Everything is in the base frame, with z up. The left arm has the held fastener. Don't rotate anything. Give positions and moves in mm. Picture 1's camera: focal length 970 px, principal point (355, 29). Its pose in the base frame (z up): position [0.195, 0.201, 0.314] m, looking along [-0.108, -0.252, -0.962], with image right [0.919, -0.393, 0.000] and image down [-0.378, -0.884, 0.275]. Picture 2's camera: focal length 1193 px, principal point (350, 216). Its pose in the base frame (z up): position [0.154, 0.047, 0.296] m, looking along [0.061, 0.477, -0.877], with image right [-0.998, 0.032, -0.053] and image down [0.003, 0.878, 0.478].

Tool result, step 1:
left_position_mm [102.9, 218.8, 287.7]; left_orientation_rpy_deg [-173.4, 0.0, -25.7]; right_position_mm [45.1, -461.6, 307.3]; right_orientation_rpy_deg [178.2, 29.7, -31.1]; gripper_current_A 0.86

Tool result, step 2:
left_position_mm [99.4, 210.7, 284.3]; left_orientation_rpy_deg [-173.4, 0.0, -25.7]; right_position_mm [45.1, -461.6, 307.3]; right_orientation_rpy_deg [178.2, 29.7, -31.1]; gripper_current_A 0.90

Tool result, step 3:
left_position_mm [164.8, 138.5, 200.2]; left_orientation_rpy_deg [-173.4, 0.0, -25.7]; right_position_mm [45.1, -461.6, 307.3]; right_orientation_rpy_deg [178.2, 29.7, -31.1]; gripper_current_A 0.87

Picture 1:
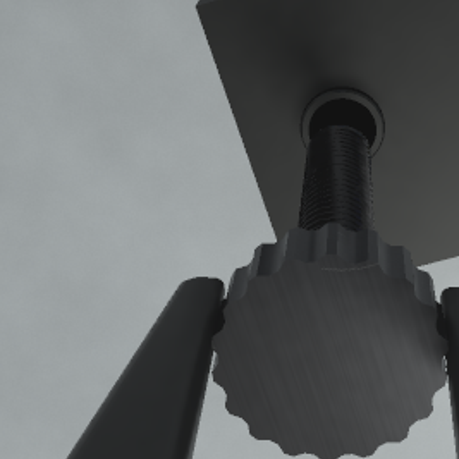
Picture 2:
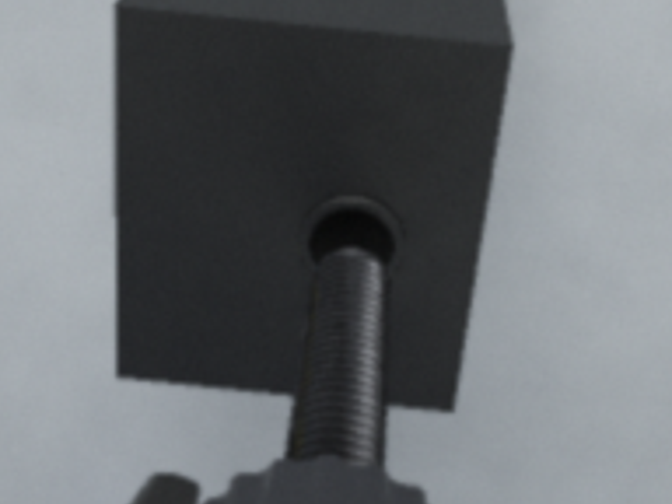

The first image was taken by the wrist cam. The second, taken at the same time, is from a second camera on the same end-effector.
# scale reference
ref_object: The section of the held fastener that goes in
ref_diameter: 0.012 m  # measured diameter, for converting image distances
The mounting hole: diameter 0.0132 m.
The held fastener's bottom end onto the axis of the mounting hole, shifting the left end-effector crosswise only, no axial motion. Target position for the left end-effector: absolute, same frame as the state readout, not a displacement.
[165.4, 138.5, 200.2]
